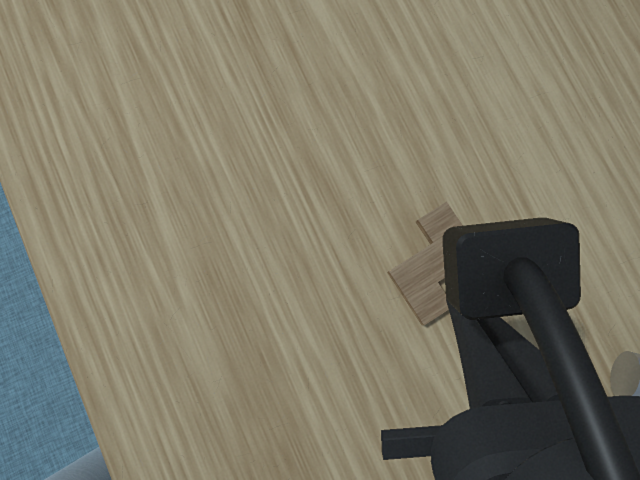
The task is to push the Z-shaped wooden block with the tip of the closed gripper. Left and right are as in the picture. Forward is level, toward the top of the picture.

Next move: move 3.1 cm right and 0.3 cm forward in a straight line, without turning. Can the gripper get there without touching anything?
Yes
